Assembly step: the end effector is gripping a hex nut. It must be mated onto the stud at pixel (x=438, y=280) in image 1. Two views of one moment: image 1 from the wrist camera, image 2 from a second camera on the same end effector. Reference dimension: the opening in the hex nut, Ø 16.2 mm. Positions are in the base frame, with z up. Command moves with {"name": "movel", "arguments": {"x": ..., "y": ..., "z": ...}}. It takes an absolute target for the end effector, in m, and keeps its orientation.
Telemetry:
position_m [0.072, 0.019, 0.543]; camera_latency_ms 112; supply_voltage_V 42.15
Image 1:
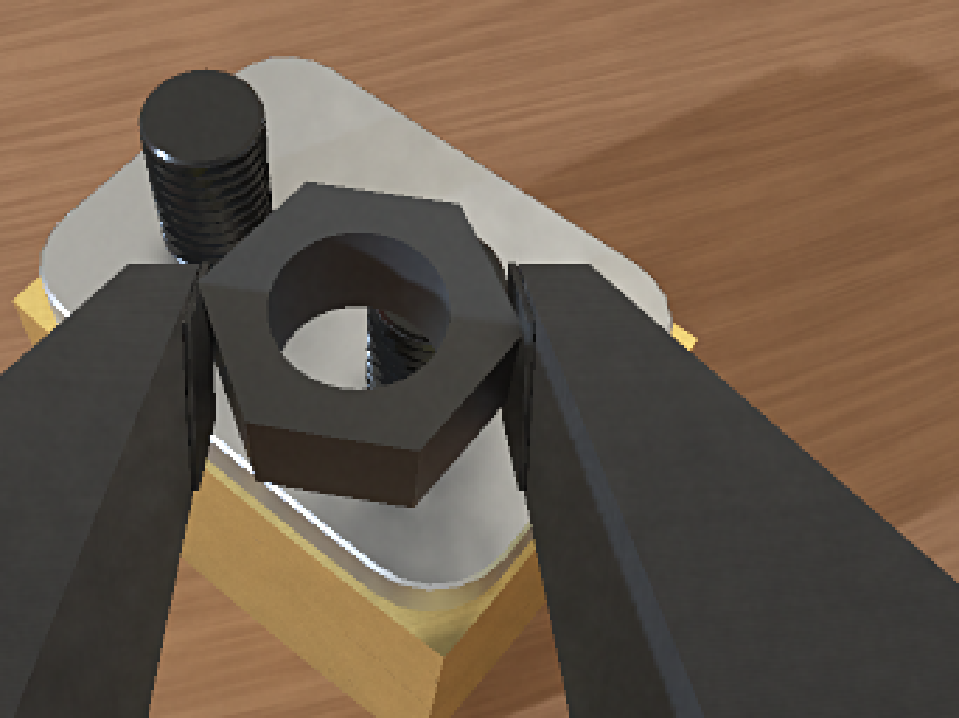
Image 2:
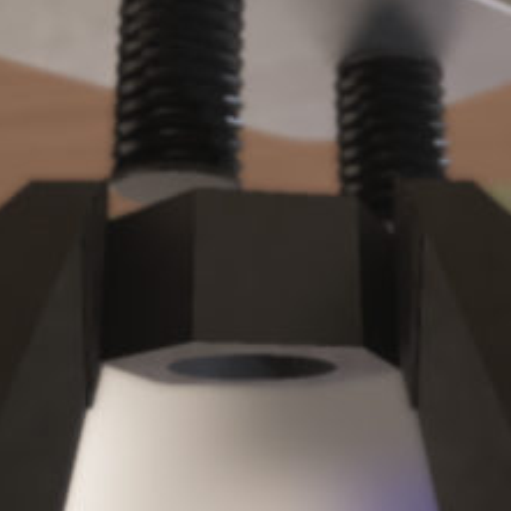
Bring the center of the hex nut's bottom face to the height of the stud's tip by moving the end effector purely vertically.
{"name": "movel", "arguments": {"x": 0.072, "y": 0.019, "z": 0.534}}
